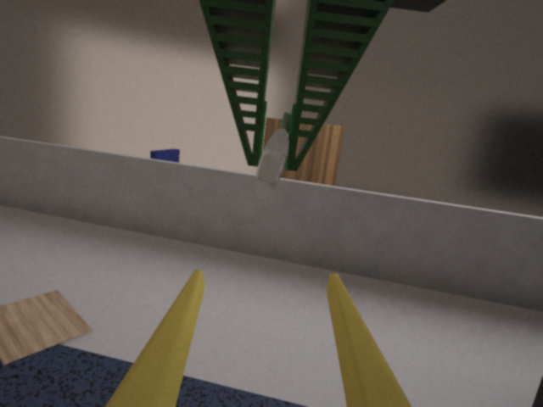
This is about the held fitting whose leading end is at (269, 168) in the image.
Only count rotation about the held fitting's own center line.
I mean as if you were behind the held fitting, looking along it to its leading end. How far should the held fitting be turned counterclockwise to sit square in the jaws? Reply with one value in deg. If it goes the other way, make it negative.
-12
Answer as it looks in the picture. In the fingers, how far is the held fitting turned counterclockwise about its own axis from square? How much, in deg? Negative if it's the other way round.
-12
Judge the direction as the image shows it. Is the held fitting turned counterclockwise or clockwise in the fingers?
clockwise
